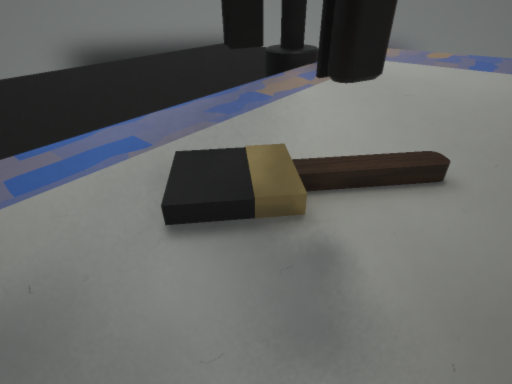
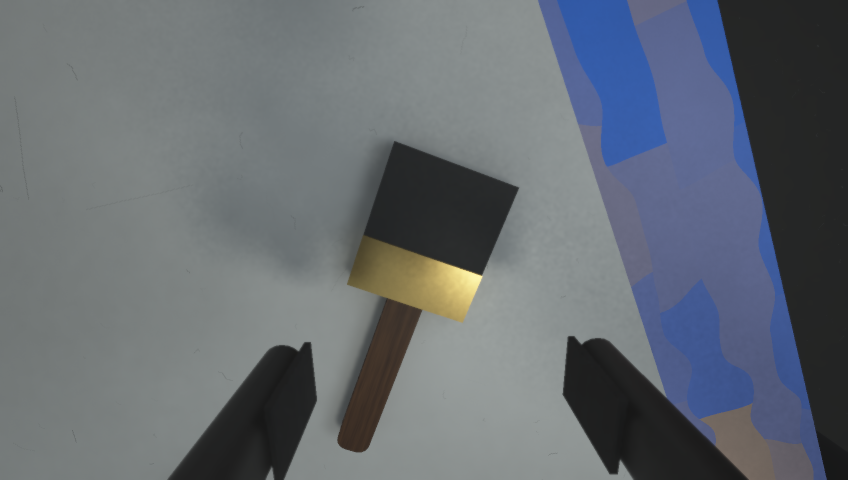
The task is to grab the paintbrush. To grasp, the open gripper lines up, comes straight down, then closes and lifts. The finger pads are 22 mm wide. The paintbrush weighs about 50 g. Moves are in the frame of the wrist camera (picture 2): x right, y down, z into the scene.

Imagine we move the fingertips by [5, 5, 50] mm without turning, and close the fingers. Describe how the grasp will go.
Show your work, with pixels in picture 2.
Open fingertips: [357, 342] and [533, 338]
Their height above the table: 21 mm
Way in: clear.
Between the pads: nothing. They close 8 mm short of it.
Answer: The fingers miss it, and close on air.
